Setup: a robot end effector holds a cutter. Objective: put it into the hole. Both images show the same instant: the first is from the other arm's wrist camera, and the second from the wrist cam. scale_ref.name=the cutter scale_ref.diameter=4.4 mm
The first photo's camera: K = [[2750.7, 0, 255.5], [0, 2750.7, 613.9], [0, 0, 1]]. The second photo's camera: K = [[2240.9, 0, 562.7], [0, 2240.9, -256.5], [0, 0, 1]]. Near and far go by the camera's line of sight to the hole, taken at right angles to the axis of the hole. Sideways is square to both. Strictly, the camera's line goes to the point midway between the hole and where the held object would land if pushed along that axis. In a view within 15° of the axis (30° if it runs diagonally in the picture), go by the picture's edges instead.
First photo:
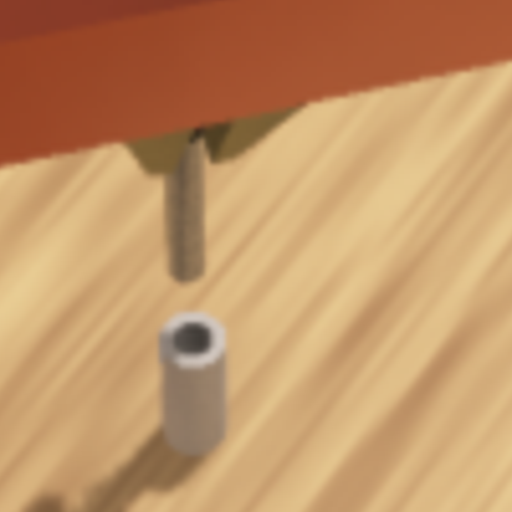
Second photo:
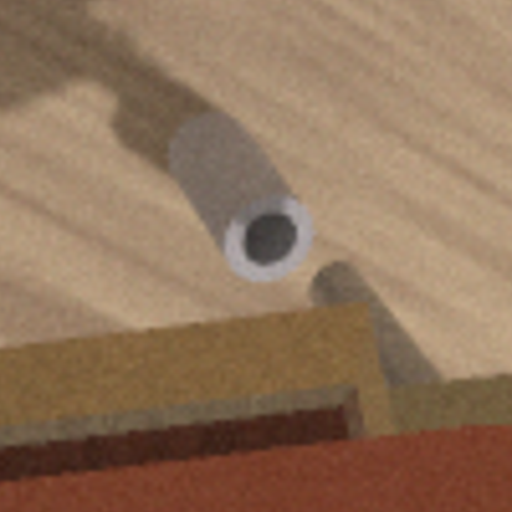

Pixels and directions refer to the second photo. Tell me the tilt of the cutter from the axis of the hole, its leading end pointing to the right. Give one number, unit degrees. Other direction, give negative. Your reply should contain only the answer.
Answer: -1
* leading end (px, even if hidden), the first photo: (186, 270)
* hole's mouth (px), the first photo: (192, 339)
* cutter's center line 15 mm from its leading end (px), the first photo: (183, 181)
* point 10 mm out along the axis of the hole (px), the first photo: (191, 285)
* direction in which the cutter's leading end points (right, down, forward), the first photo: [0.00, 0.52, 0.85]
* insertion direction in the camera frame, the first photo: [-0.01, 0.51, 0.86]
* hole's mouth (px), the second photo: (269, 238)
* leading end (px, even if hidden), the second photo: (333, 284)
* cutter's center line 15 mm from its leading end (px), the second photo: (403, 375)
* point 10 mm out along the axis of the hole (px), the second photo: (307, 293)
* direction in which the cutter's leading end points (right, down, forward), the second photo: [-0.43, -0.23, 0.87]
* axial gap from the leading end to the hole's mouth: 10.1 mm
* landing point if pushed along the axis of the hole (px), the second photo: (293, 229)
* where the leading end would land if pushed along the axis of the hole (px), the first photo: (187, 324)
